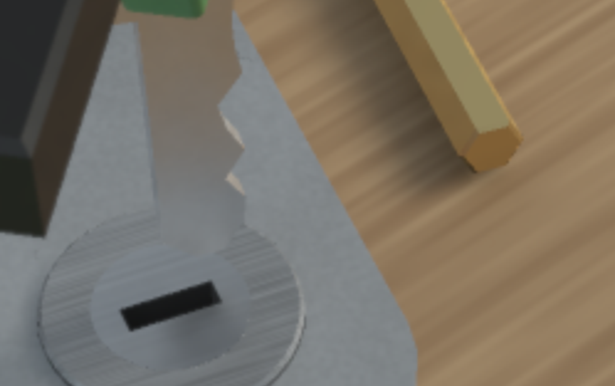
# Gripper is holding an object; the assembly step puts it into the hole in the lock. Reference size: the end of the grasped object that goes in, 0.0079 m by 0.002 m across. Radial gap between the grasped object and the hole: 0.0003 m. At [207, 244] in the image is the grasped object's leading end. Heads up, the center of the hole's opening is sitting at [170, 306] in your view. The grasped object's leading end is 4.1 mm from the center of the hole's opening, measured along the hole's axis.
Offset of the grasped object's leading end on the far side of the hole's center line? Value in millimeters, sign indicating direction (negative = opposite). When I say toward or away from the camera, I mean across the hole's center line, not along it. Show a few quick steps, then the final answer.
Tip at [207, 244], hole at [170, 306]
Gap along the axis ≈ 4.1 mm
Pushed straight in, it lands at [208, 275]
Its miss has a component of 29.4 px to the far side
Scale that way ≈ 9.05 px/mm
Offset = 29.4 / 9.05 = 3.2 mm
=> 3.2
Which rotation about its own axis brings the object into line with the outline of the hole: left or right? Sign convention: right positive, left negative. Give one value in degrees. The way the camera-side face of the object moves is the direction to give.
4
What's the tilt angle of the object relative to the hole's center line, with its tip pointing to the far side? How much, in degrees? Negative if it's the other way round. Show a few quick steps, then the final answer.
If it were straight, the object would be seen about 40° from end-on
It's seen about 38° from end-on
Its rear end leans 40 - 38 = 2° to the near side, so its tip points to the far side
=> 2
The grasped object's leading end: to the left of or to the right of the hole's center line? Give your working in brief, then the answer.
Tip at [207, 244], hole at [170, 306]
Gap along the axis ≈ 4.1 mm
Pushed straight in, it lands at [208, 275]
Its miss has a component of 38.4 px right
Scale that way ≈ 11.59 px/mm
Offset = 38.4 / 11.59 = 3.3 mm
=> right
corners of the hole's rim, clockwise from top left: [119, 309], [211, 280], [222, 302], [129, 332]
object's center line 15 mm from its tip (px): [196, 128]
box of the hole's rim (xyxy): [119, 280, 222, 332]
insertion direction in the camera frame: [0.02, 0.55, 0.84]
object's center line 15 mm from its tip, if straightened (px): [203, 122]
